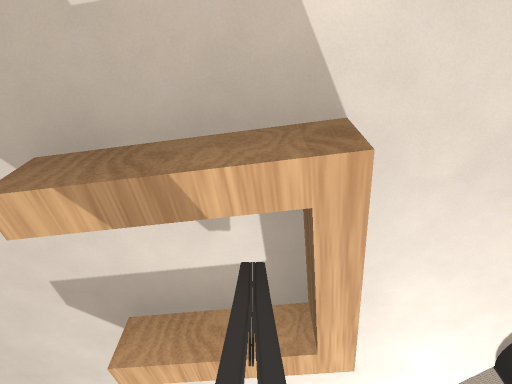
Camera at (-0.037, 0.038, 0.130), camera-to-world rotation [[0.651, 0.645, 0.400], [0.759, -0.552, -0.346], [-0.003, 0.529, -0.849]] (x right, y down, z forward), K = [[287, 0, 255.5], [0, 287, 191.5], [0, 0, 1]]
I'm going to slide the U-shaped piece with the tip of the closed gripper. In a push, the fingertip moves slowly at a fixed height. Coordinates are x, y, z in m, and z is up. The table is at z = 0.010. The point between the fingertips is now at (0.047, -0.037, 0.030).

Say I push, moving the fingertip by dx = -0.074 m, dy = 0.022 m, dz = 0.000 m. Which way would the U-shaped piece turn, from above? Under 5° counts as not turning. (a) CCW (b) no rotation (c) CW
b
